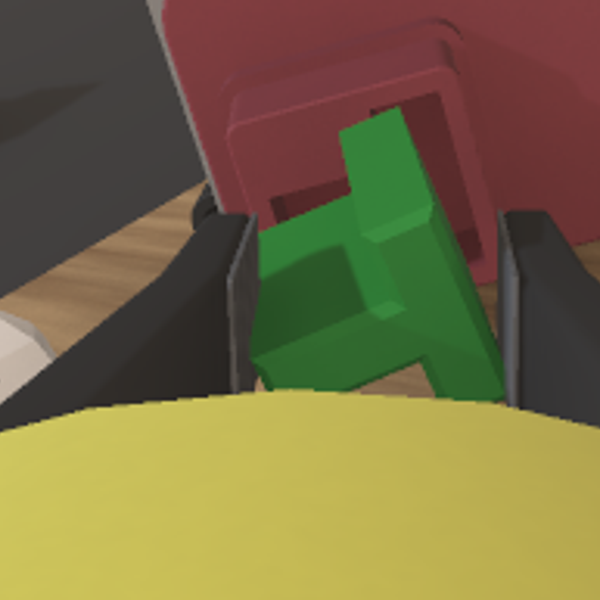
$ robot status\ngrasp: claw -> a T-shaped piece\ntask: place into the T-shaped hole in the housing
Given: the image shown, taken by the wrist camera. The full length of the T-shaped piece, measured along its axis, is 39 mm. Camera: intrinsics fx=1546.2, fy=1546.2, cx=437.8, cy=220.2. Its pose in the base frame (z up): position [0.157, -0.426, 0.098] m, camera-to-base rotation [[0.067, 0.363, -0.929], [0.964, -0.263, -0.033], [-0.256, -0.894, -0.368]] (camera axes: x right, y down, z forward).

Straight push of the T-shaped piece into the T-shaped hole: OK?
Not yet. Swing the T-shaped piece's tail end 3.3° to the left, pivoting on its tip. Turn it 7.1° clockwise, as seen from its tail end. Move the T-shaped piece 3 mm to the right and 1 mm further from the camera. Then push it straight in.

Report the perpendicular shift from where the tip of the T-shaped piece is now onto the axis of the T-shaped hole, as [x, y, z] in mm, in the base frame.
[0.0, 3.1, -1.4]

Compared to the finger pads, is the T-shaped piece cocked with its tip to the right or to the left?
left

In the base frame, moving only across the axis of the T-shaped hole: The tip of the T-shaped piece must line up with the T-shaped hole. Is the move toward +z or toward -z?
-z

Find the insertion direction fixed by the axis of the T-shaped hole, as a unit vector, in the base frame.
[-1.00, 0.00, 0.00]

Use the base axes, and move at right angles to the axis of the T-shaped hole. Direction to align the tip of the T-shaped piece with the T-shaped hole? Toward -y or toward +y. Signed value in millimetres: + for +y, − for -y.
3
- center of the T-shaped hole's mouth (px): (371, 204)
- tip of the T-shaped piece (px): (346, 224)
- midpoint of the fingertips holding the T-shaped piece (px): (378, 284)
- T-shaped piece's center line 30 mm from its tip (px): (365, 316)
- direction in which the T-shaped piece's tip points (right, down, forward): [-0.12, -0.35, 0.93]
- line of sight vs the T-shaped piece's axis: 20.9°
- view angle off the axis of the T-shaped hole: 20.8°
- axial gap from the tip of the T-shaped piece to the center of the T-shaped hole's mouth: 8 mm
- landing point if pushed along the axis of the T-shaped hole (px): (346, 201)
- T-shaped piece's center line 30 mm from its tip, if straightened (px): (350, 320)
